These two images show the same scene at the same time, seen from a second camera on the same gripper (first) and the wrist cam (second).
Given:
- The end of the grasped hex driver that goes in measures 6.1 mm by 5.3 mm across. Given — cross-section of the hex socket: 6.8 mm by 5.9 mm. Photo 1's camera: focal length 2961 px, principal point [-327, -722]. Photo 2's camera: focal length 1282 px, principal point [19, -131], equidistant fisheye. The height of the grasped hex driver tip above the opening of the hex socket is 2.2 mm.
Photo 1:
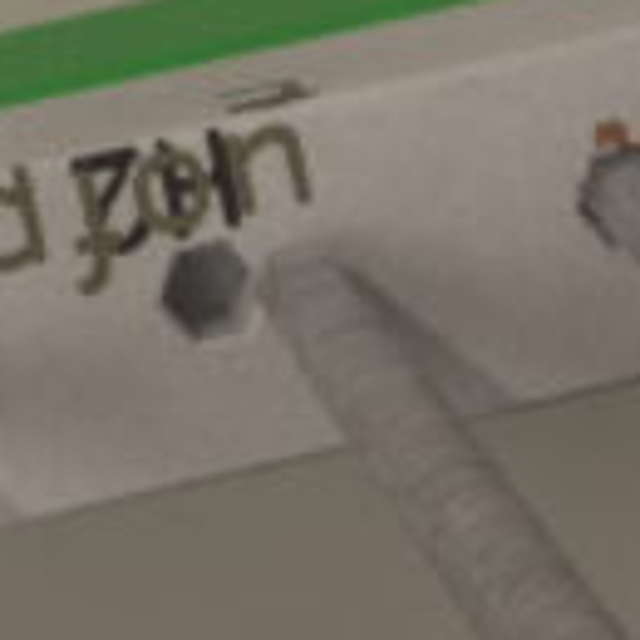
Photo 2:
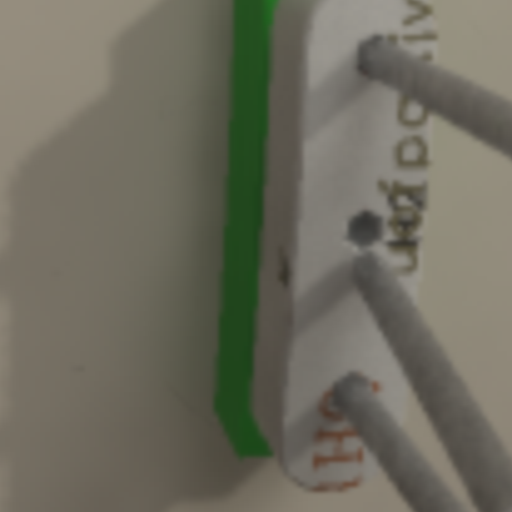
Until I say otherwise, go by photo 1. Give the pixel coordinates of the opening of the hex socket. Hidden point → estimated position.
[213, 294]

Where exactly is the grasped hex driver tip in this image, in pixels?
[298, 282]

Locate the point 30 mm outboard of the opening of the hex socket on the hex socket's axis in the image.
[326, 432]

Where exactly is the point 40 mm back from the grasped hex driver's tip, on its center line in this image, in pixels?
[508, 576]

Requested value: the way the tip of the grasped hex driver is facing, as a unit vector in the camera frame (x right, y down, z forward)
[-0.06, -0.04, 1.00]

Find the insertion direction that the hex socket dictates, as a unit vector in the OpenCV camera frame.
[-0.03, 0.09, 1.00]

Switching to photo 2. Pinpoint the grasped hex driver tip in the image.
[367, 266]

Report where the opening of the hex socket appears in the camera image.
[364, 231]

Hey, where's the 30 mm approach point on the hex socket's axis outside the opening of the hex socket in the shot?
[435, 297]

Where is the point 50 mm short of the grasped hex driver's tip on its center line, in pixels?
[448, 404]

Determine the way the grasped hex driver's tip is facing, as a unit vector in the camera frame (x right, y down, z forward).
[0.05, -0.05, 1.00]

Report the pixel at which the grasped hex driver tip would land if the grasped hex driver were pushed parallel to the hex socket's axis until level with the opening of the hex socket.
[363, 262]

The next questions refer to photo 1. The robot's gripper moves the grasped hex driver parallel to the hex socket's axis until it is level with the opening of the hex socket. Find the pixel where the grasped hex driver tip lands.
[290, 274]

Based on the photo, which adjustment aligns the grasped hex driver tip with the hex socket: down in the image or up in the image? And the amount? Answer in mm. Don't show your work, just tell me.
down, 1.2 mm

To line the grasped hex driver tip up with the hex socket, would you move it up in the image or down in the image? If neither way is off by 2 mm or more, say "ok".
ok

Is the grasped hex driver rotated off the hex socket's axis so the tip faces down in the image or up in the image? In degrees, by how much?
up, 7 deg

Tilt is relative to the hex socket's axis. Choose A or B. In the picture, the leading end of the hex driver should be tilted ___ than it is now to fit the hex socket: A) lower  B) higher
A

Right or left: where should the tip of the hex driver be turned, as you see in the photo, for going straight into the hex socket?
right
